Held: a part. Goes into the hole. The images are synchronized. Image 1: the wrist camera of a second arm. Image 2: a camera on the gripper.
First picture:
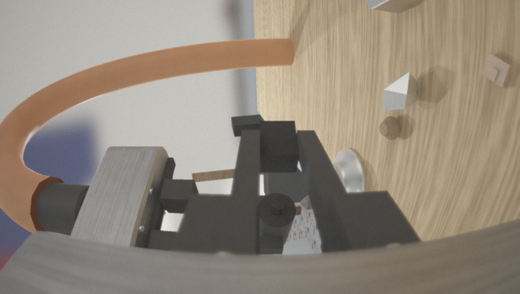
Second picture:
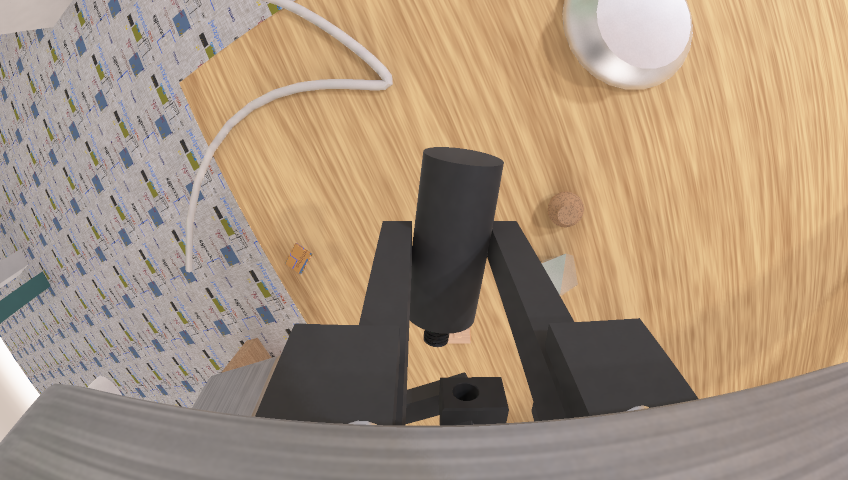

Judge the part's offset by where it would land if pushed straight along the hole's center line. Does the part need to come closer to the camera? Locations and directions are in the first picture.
No.
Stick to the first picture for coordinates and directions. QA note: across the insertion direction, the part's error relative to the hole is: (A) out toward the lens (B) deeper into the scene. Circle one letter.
A
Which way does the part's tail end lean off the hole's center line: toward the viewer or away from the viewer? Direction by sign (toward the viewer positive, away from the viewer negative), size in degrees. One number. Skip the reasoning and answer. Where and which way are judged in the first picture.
-4.8
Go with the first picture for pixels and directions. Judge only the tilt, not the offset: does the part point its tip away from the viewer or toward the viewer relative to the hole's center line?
Toward
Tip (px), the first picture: (278, 201)
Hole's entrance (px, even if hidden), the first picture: (278, 159)
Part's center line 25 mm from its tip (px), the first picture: (276, 216)
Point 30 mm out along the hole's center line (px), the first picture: (275, 187)
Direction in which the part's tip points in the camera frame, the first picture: [0.01, -0.61, -0.79]
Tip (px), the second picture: (435, 340)
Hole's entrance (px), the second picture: (465, 391)
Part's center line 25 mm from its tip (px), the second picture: (444, 283)
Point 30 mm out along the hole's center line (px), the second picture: (472, 333)
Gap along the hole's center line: 26 mm
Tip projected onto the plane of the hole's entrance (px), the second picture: (432, 389)
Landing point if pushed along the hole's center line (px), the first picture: (281, 178)
